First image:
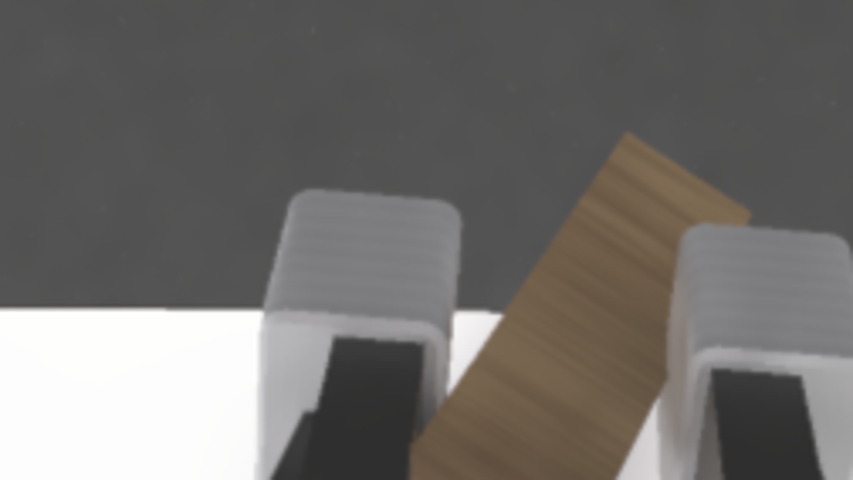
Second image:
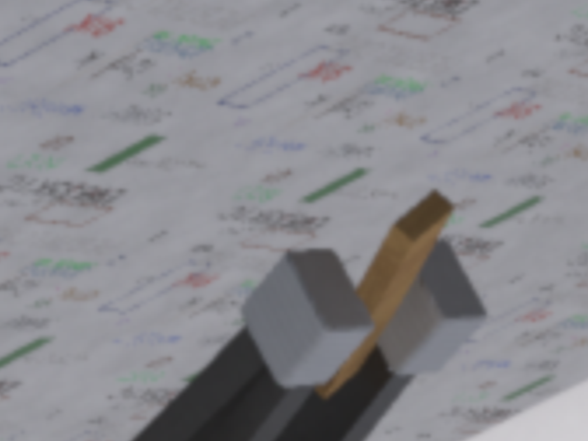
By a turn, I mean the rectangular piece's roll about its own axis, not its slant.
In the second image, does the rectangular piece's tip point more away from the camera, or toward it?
toward
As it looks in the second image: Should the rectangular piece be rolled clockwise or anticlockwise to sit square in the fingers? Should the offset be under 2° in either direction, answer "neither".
clockwise
